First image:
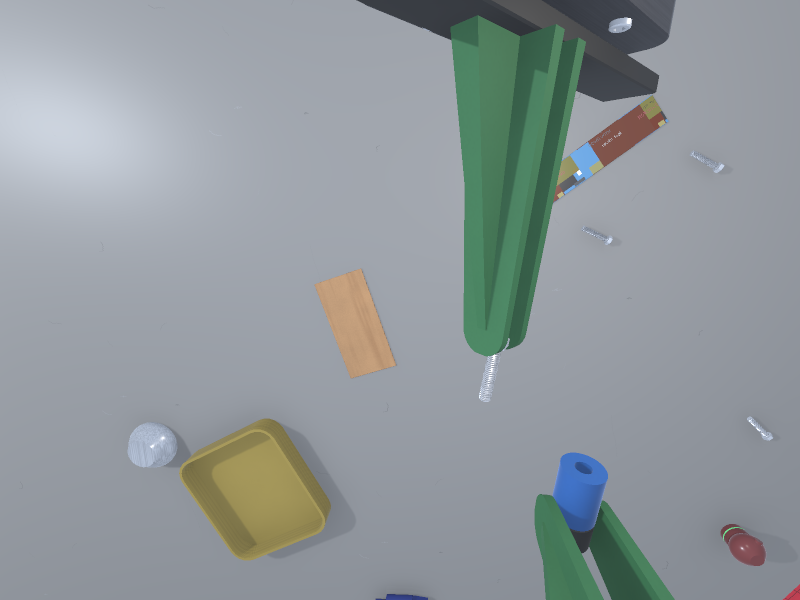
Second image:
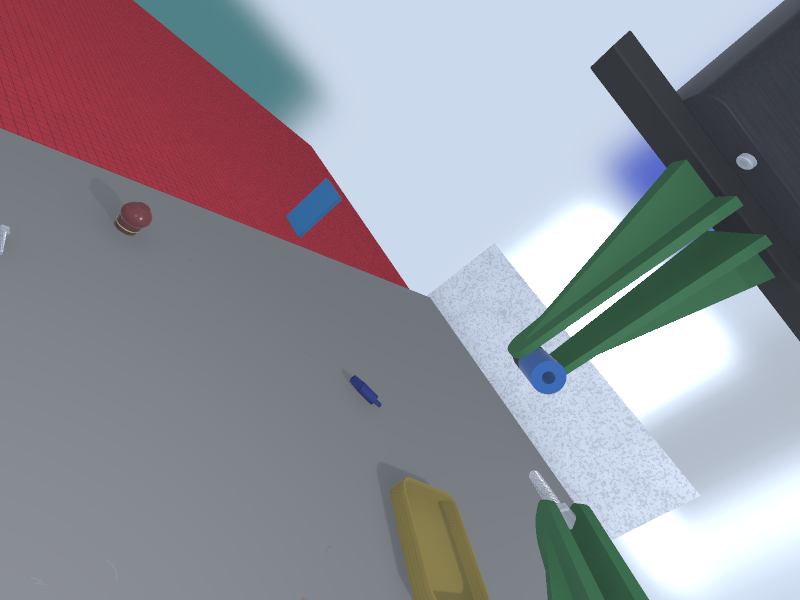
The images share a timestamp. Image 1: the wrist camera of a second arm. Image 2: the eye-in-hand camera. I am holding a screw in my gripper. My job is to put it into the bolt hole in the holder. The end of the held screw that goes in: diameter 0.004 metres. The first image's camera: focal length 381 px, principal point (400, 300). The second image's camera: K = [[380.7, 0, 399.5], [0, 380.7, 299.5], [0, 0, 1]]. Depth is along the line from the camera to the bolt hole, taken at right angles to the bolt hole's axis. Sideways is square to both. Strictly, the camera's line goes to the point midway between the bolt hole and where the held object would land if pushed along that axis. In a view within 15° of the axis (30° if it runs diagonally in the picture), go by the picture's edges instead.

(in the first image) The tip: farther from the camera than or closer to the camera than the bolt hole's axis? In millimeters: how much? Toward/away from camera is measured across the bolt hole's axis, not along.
16 mm farther
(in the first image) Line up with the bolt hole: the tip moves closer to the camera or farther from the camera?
closer
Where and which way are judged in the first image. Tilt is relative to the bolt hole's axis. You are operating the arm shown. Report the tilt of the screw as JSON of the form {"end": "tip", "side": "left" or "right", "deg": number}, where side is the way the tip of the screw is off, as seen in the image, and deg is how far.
{"end": "tip", "side": "left", "deg": 4.1}
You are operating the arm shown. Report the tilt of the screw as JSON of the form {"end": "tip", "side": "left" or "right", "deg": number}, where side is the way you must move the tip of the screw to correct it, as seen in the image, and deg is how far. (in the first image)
{"end": "tip", "side": "right", "deg": 4.1}
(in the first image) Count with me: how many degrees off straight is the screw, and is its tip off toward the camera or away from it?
4.8 degrees, away from the camera.
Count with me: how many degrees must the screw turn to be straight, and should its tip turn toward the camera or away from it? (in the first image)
4.8 degrees, toward the camera.
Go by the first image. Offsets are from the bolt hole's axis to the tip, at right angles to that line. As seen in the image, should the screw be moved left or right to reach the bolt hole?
Right
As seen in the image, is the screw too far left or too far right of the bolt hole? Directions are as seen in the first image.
Too far left
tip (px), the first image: (484, 398)
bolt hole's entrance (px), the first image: (583, 467)
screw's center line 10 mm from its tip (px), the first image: (490, 373)
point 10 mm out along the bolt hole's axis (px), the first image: (591, 436)
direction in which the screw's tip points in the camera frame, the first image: [-0.08, 0.91, 0.41]
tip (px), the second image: (534, 475)
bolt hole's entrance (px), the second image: (548, 377)
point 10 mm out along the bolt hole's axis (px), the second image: (560, 390)
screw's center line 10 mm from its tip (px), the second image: (546, 492)
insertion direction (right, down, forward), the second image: [0.04, -0.17, 0.98]
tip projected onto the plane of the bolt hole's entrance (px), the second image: (531, 470)
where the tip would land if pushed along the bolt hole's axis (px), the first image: (483, 405)
